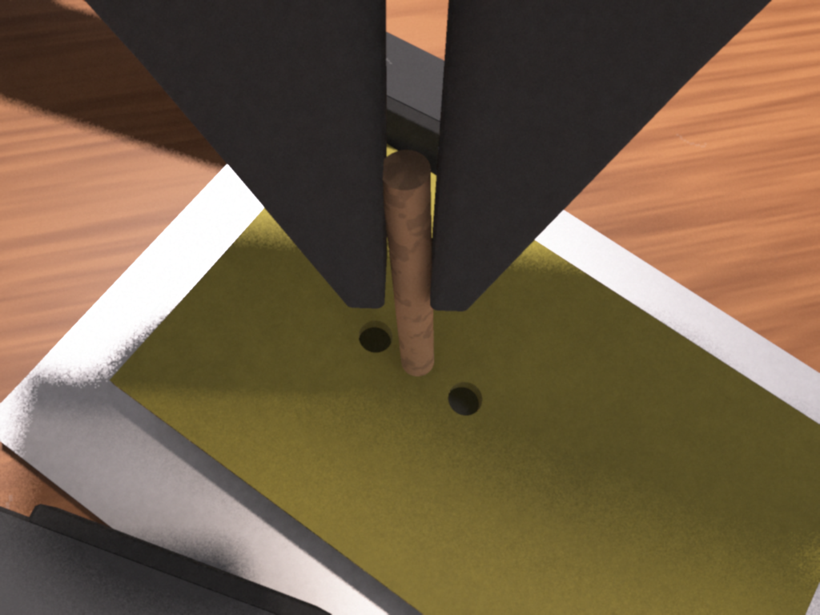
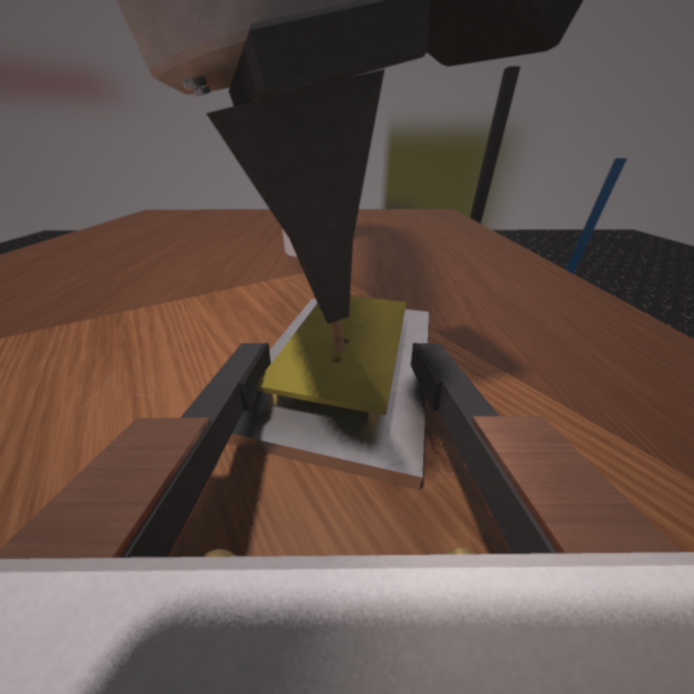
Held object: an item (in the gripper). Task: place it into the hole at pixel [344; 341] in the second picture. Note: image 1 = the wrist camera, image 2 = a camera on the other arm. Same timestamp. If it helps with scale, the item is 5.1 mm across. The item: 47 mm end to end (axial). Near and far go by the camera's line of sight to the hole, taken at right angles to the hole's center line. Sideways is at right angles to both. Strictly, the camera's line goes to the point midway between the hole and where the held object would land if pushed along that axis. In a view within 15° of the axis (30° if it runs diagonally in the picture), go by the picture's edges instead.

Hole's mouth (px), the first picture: (465, 398)
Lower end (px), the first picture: (417, 361)
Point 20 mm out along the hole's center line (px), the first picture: (489, 360)
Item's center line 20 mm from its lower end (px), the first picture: (413, 300)
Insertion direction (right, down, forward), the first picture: [-0.09, 0.36, 0.93]
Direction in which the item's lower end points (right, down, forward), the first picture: [0.03, 0.47, 0.88]
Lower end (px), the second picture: (339, 349)
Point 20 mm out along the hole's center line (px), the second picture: (344, 308)
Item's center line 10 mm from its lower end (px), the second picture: (337, 335)
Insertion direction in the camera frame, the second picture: [0.00, 0.82, 0.57]
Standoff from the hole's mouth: 1 mm
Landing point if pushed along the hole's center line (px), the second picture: (339, 350)
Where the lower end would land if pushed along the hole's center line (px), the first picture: (417, 362)
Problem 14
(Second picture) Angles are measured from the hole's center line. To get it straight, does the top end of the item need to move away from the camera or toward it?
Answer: Away
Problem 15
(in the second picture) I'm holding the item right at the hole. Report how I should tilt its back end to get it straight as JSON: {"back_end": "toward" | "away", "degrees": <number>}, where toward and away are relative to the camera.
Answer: {"back_end": "away", "degrees": 9.1}
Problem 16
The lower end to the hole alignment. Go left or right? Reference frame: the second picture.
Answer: Right
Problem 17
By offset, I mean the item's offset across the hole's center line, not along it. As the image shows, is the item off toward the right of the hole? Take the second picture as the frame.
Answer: No
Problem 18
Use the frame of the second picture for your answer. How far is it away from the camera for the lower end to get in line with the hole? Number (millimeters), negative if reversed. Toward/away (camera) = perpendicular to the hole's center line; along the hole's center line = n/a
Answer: +9
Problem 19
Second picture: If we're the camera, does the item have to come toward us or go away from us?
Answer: away from us
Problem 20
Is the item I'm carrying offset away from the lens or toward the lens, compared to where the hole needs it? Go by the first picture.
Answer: It's offset away from the lens.
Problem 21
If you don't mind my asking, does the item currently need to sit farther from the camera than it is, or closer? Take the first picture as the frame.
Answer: closer
